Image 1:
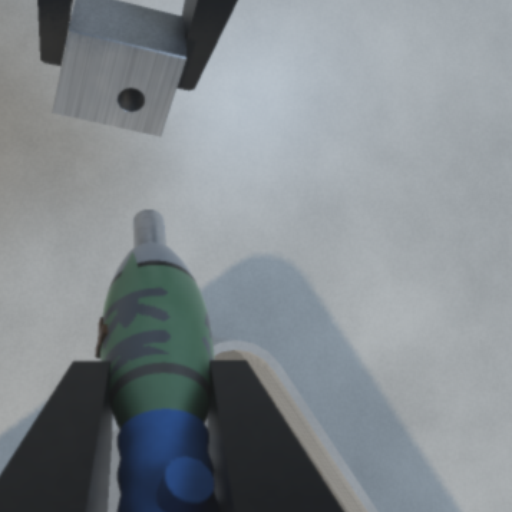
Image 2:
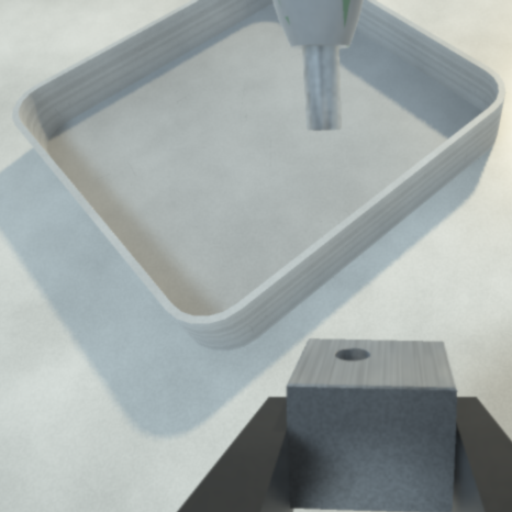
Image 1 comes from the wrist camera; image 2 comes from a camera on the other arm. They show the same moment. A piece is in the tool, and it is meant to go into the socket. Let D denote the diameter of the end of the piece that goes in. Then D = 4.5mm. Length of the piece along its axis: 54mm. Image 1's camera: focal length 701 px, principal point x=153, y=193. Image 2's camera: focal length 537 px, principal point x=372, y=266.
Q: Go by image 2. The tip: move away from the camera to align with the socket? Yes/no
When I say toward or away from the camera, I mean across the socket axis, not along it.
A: no
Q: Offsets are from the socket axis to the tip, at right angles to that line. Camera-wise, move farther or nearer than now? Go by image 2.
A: Nearer
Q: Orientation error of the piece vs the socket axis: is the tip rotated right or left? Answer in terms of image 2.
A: right
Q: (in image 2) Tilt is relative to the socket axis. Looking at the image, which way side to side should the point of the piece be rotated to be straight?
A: Left
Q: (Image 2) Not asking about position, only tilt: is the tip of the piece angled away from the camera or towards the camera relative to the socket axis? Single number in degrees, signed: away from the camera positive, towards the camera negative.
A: 6
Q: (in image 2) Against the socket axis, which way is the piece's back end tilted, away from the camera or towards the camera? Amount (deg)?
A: towards, 6°
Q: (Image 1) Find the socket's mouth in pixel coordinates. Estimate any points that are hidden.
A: x=131, y=100
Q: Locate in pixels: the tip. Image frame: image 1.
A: x=148, y=221
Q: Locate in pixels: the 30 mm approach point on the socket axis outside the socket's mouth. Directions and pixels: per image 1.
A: x=124, y=210
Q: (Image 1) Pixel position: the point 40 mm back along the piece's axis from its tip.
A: x=164, y=465
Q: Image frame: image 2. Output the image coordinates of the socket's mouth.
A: x=352, y=354
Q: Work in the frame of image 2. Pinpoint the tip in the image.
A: x=324, y=129
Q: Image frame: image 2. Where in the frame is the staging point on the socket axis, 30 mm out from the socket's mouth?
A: x=353, y=125
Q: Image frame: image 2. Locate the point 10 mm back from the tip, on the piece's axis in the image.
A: x=320, y=44
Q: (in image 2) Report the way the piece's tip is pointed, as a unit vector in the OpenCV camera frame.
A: [0.02, 0.95, 0.30]
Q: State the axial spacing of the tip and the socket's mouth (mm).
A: 30 mm
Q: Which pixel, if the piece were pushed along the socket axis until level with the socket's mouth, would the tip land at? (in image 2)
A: x=326, y=349
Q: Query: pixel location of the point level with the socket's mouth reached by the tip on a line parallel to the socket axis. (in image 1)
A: x=150, y=111
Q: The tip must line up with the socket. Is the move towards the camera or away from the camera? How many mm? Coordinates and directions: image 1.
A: towards, 2 mm
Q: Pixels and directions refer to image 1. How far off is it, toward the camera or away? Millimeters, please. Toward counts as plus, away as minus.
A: -2 mm
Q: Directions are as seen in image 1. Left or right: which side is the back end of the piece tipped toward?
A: Right
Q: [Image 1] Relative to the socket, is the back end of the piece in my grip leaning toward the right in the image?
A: Yes
